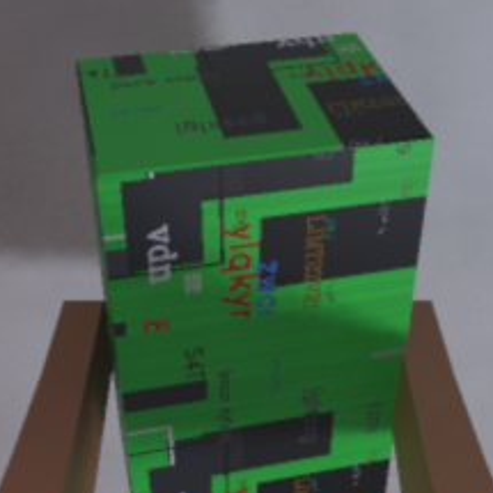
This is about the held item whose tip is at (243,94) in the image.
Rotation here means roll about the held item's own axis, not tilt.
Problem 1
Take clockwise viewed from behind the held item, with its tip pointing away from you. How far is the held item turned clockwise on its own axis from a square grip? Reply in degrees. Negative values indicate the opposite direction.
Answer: 13

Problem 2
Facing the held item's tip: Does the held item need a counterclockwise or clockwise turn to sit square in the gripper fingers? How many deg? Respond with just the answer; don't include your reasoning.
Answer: Clockwise, 13 degrees
